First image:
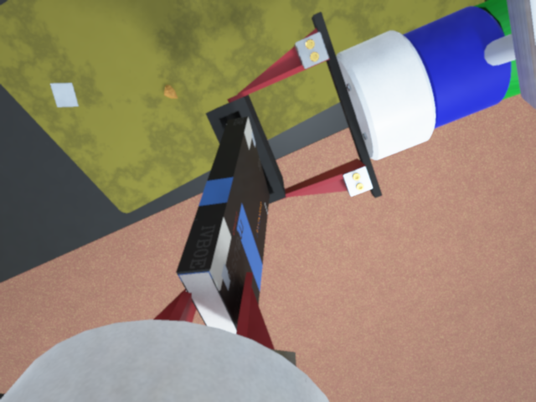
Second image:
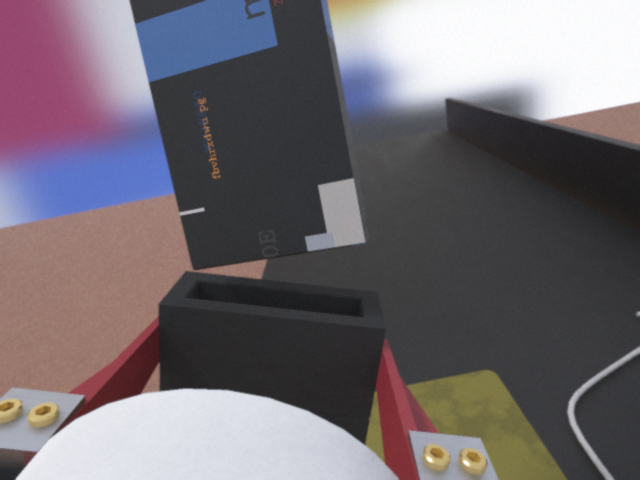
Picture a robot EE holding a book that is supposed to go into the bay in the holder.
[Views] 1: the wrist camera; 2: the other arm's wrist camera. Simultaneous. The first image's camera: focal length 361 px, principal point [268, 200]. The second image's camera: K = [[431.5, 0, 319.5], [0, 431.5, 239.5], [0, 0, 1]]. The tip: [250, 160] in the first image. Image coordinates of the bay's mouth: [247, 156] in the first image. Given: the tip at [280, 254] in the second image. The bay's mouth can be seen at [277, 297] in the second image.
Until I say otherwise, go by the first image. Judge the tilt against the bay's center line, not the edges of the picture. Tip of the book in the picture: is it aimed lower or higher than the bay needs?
higher
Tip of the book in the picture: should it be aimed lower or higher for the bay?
lower
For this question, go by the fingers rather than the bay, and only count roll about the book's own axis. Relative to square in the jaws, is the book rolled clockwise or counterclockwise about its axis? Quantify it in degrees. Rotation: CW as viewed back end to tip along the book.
Counterclockwise, 19°
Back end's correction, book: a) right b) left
a
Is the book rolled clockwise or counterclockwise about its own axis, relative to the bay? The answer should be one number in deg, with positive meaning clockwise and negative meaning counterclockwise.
+11
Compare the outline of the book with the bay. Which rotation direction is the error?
Clockwise
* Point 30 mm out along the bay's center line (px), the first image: [244, 166]
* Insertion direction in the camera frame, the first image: [0.00, -0.31, 0.95]
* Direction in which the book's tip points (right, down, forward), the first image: [0.07, -0.62, 0.78]
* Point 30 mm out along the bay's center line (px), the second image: [284, 217]
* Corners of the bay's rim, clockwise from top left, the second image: [198, 280], [361, 298], [363, 316], [186, 297]
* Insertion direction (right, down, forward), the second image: [-0.11, 0.94, 0.33]
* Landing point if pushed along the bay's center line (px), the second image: [276, 301]
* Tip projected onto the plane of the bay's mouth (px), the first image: [251, 154]
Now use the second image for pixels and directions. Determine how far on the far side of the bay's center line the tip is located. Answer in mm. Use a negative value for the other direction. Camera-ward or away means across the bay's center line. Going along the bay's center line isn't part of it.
-3.4
